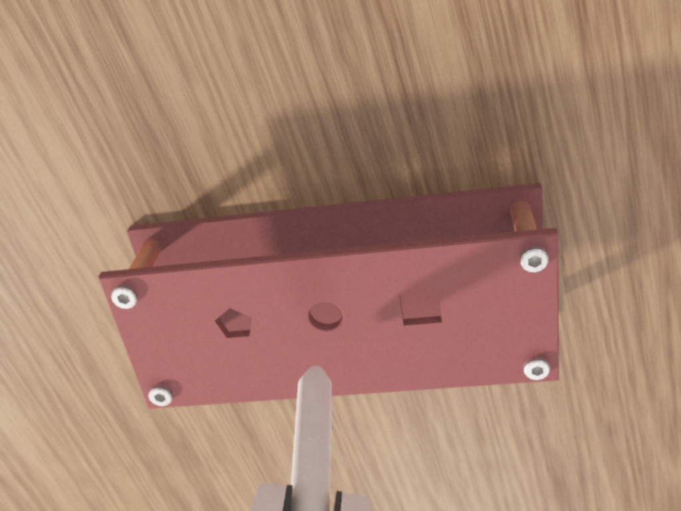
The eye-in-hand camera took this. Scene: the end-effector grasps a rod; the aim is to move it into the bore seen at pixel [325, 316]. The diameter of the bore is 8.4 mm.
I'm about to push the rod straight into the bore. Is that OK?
No. Tilt the rod's rear end 3.9° to the left, pivoting on its tip. Move the rod 0.5 mm to the right and 10.4 mm toward the viewer. Then push it straight in.

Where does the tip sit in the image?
(315, 371)

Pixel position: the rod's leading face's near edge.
(316, 365)

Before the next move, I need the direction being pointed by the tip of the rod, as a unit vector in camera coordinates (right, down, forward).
[0.00, -0.53, 0.85]

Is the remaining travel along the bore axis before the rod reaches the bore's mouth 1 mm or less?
No

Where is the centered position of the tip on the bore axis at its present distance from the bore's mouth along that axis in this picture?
(322, 338)

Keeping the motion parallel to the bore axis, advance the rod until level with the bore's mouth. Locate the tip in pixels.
(318, 349)

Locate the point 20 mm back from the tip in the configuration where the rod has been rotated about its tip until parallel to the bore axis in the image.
(306, 432)
